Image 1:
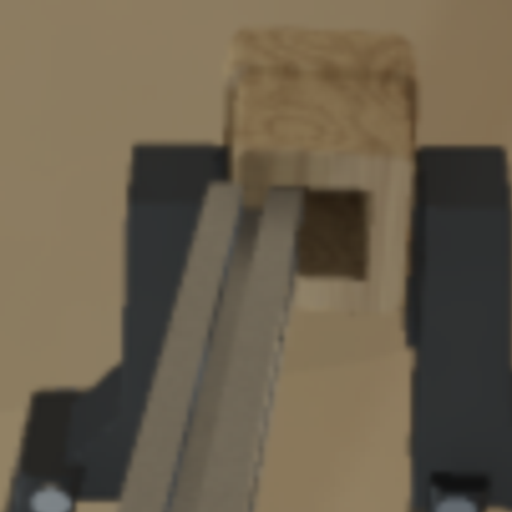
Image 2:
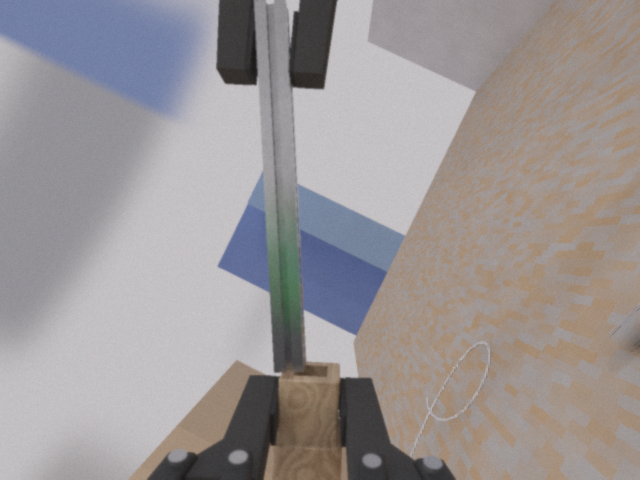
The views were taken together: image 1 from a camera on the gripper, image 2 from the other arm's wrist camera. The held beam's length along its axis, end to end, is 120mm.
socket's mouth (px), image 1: (319, 233)
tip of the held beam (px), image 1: (254, 227)
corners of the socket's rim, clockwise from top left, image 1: (271, 185), (373, 190), (367, 280), (266, 275)
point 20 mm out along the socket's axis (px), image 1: (321, 320)
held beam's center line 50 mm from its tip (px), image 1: (198, 473)
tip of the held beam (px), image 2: (290, 367)
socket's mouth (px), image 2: (311, 370)
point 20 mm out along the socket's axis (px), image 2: (313, 312)
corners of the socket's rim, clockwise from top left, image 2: (296, 364), (327, 366), (326, 377), (293, 375)
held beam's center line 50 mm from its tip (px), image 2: (283, 220)
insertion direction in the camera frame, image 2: [-0.03, 1.00, 0.04]
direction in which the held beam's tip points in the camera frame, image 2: [0.05, 1.00, 0.04]
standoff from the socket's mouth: 0.6 mm
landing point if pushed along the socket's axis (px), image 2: (290, 369)
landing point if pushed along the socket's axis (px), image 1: (254, 225)

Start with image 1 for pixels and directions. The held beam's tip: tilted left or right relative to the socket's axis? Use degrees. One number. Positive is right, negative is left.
5

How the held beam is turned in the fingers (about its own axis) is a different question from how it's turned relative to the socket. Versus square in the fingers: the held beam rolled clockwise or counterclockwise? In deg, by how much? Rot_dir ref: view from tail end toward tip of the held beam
0 deg

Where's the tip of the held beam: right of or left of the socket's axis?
left

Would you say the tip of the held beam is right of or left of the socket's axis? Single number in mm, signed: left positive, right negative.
7.0

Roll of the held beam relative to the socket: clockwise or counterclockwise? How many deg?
0 deg

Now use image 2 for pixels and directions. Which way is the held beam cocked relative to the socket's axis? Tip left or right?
right
